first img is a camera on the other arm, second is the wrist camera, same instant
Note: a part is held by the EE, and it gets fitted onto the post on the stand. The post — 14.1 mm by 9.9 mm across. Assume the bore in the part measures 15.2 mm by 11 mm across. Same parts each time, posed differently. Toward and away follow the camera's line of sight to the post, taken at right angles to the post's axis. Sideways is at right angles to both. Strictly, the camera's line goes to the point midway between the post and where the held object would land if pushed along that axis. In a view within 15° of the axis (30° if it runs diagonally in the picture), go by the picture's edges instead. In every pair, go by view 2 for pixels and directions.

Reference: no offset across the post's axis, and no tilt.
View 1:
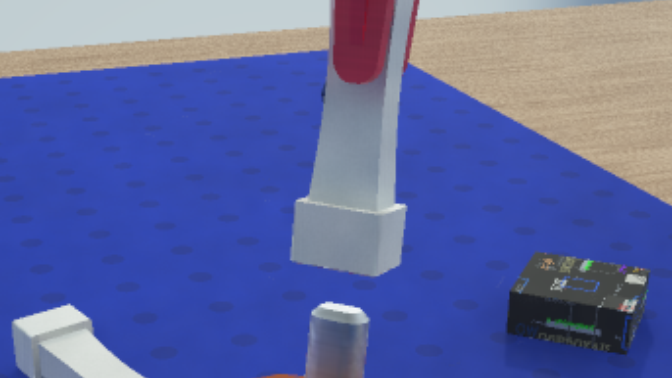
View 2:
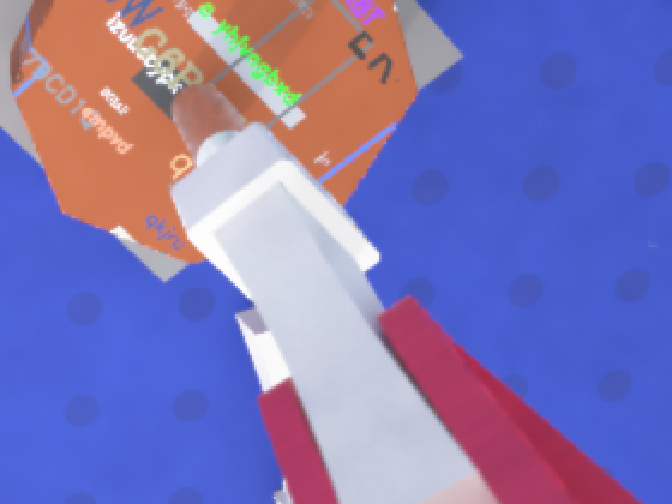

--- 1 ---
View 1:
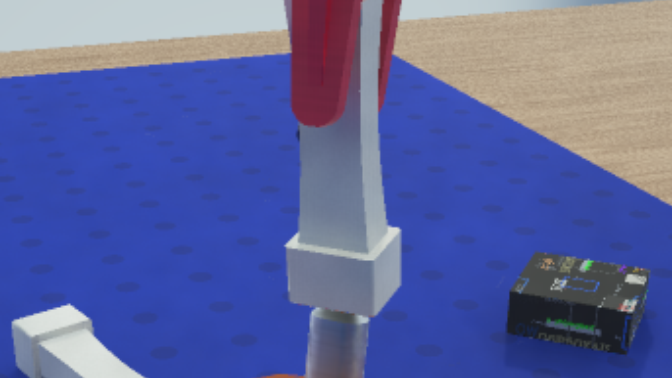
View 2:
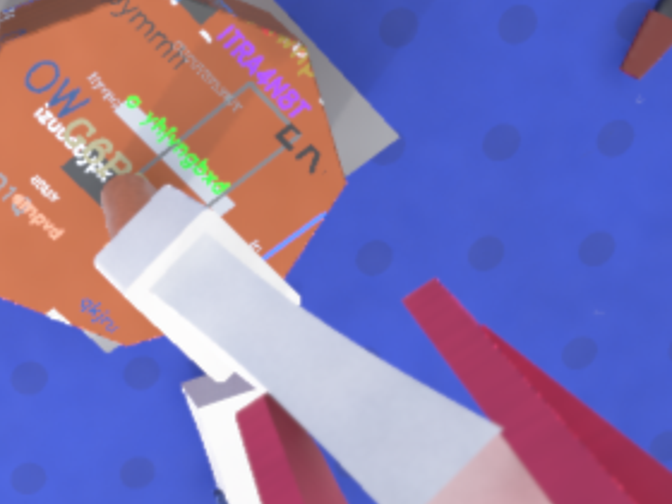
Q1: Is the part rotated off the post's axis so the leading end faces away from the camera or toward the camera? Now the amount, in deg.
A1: Away, 6 degrees
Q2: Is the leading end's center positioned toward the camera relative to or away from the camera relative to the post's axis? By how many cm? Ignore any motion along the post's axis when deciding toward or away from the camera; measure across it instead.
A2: Toward, 0.40 cm
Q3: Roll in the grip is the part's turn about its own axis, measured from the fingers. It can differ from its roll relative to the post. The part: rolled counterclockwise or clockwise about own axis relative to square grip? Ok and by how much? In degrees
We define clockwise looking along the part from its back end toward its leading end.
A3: 0 degrees
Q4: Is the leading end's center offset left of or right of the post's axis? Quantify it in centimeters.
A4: Right, 0.30 cm
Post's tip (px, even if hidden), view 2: (156, 274)
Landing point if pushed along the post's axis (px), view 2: (168, 249)
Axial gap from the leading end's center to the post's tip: 0.49 cm
